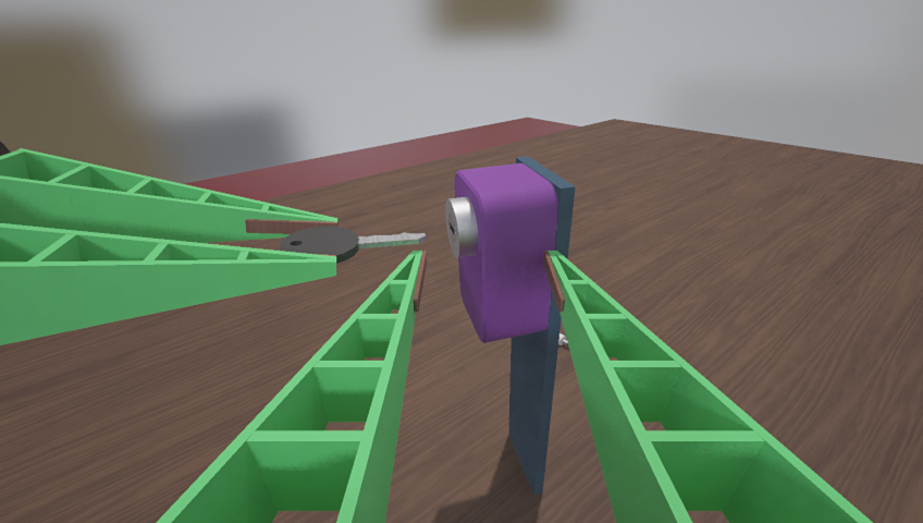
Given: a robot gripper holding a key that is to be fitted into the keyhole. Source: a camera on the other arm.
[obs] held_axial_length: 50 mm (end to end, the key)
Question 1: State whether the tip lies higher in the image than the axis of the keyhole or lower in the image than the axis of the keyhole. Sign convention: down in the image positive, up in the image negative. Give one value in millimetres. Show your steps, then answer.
Tip at [425, 236], keyhole at [452, 228]
Gap along the axis ≈ 11.2 mm
Pushed straight in, it lands at [454, 232]
Its miss has a component of 3.9 px down in the image
Scale that way ≈ 2.63 px/mm
Offset = 3.9 / 2.63 = 1.5 mm
=> 1.5

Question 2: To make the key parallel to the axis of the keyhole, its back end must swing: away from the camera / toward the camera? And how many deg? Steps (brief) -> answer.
If it were straight, the key would be seen about 83° from end-on
It's seen about 80° from end-on
Its back end leans 83 - 80 = 3° toward the camera, so its tip points away from the camera
=> Away, 3°

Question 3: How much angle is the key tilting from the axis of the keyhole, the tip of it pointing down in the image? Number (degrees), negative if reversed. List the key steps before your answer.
Tip at [425, 236]
30 mm back along its center line: [341, 243]
If it were straight, that would be at [342, 249]
The difference has a component of 5.7 px up in the image
At about 2.83 px/mm, that's 5.7 / 2.83 = 2.0 mm
Its back end leans asin(2.0 / 30) = 4° that way, so its tip points down in the image
=> 4
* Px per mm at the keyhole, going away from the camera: 0.5
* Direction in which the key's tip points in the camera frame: [0.96, -0.10, 0.26]
